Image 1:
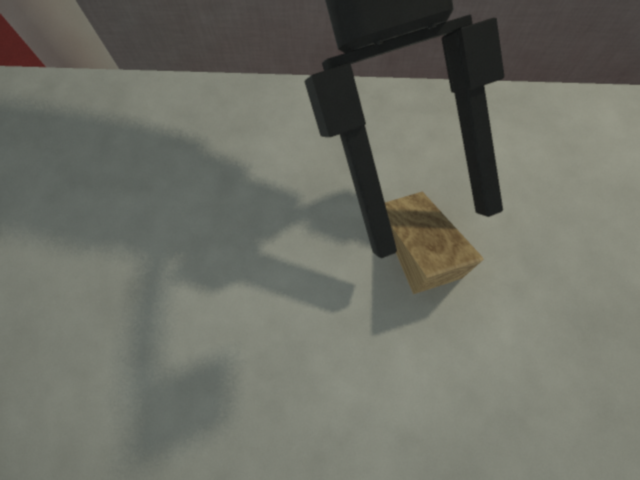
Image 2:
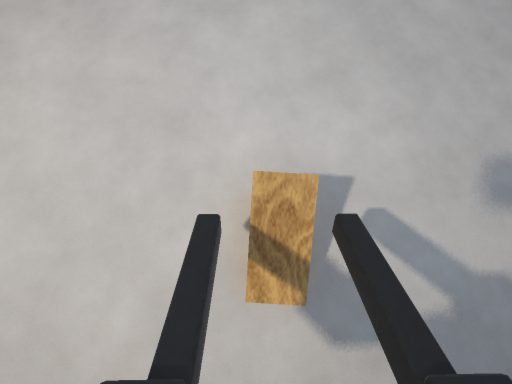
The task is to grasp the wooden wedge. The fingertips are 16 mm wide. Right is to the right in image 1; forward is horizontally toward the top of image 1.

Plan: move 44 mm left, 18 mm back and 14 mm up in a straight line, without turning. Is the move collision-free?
Yes
